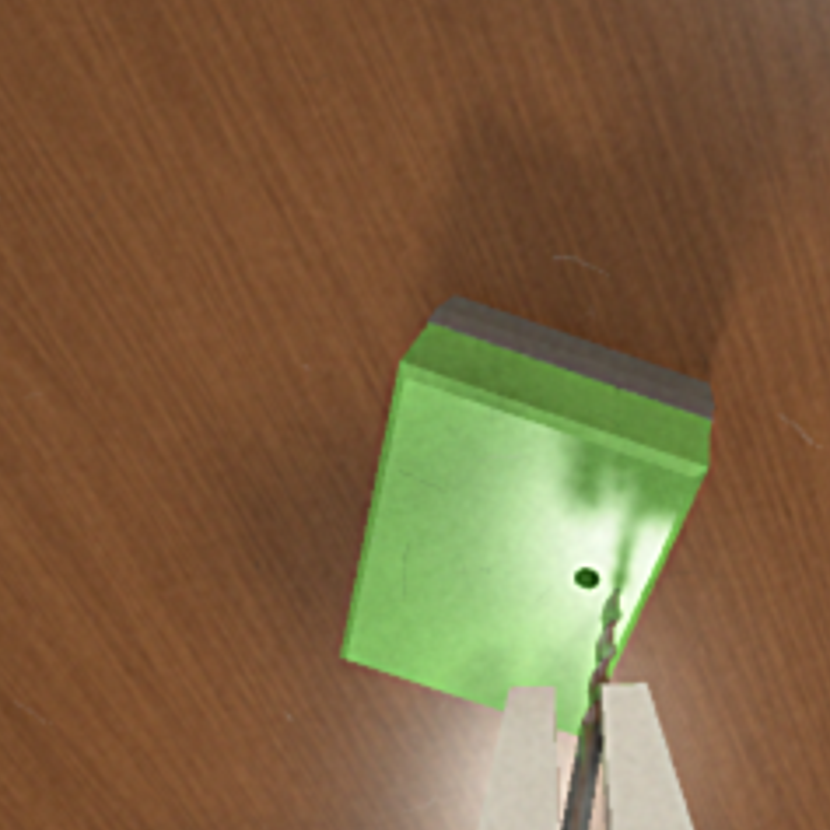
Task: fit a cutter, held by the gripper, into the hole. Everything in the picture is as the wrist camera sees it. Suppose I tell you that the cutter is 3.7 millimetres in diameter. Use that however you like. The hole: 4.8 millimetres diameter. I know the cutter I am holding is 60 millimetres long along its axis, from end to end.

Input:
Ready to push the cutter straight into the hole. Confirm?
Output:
Not yet. Move the cutter 5 mm to the left and 2 mm toward the viewer. Then slide it straight in.
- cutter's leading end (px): [615, 595]
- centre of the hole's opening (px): [587, 578]
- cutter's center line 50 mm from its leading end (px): [576, 822]
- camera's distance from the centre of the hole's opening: 15.8 cm
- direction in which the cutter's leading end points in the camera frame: [0.16, -0.57, 0.81]
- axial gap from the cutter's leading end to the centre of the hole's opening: 0 mm
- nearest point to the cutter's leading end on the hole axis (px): [587, 579]
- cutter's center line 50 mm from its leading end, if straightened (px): [576, 822]
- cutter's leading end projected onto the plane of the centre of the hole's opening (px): [615, 594]
